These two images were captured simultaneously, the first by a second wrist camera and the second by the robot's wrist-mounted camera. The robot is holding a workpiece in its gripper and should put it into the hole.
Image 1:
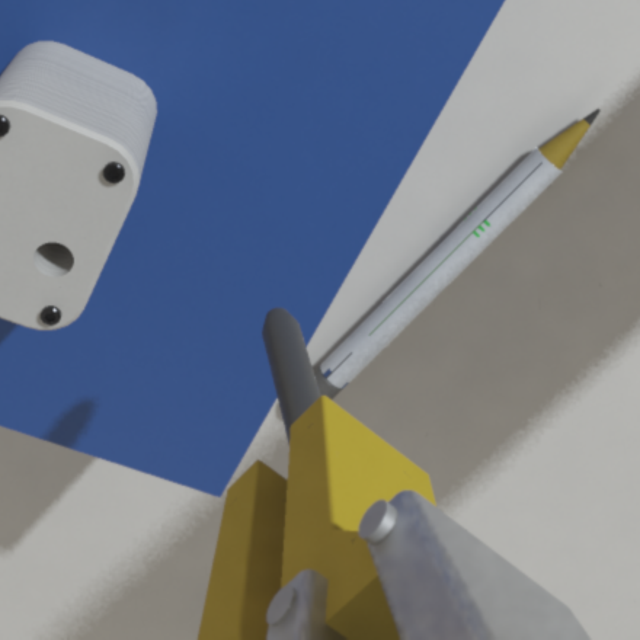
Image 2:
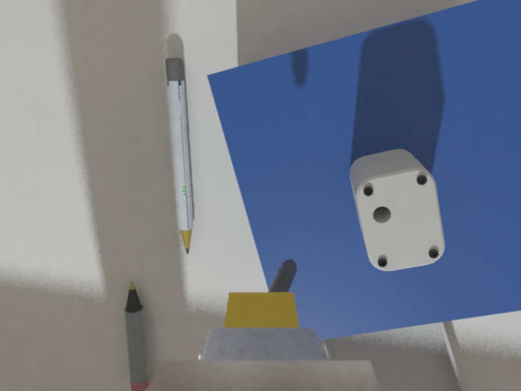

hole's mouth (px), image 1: (53, 259)
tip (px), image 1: (277, 317)
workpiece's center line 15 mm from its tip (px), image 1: (290, 366)
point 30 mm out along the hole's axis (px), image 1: (20, 346)
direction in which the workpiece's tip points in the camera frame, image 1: [-0.21, -0.50, 0.84]
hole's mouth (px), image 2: (381, 214)
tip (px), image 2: (290, 263)
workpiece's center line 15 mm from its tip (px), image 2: (282, 281)
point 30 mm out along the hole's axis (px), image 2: (394, 243)
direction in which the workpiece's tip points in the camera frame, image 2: [0.27, -0.33, 0.90]
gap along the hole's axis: 9 mm
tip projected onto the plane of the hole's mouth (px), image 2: (291, 254)
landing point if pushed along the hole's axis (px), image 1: (276, 293)
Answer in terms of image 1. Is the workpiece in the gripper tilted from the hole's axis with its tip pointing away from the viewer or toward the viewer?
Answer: toward
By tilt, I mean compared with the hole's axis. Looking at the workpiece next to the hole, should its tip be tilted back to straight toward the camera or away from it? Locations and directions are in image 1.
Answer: Its tip should be tilted back away from the camera.
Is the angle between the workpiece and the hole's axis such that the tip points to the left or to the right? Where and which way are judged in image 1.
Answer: left
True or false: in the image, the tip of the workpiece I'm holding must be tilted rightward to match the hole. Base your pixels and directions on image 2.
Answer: False
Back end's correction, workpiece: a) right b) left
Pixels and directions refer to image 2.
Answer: a
